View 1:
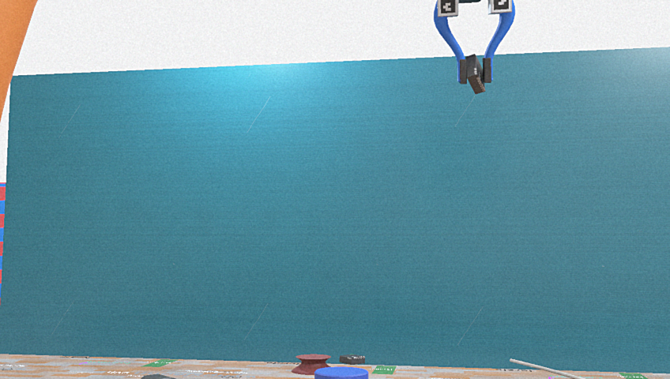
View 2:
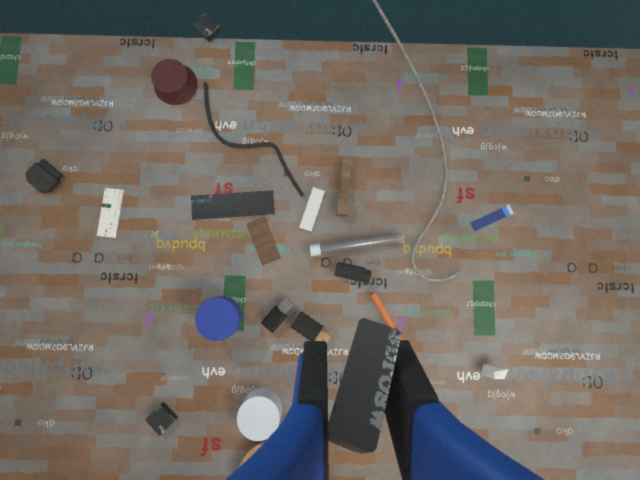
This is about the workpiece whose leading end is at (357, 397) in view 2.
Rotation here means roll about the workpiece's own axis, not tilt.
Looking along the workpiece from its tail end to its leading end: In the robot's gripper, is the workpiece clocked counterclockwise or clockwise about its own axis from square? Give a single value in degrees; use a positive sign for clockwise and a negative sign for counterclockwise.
20.0
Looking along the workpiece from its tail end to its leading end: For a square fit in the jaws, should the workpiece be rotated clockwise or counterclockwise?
counterclockwise
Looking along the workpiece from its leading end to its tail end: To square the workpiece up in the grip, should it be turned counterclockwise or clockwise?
clockwise
